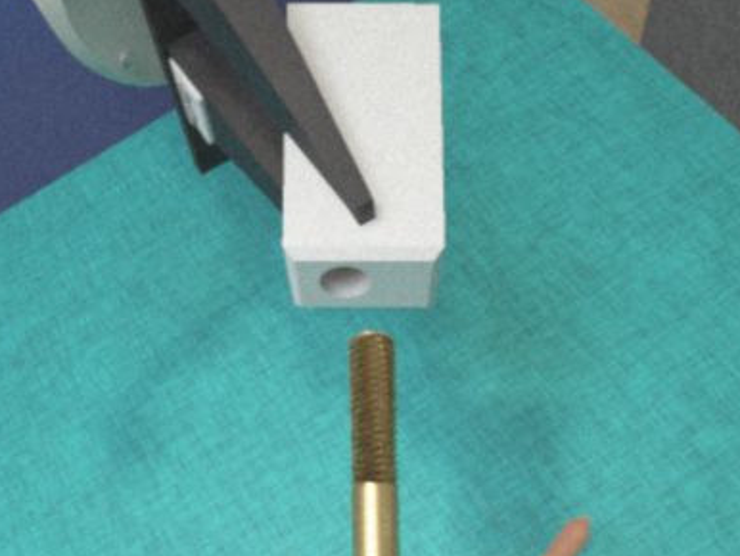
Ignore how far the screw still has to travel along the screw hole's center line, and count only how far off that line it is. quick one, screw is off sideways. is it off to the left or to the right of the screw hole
to the right
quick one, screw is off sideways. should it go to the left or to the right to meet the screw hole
to the left
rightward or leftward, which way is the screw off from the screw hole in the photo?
rightward
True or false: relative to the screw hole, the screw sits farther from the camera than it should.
False
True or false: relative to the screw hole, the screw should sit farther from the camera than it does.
True
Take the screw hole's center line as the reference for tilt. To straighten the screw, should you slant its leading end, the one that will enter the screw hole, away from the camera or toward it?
away
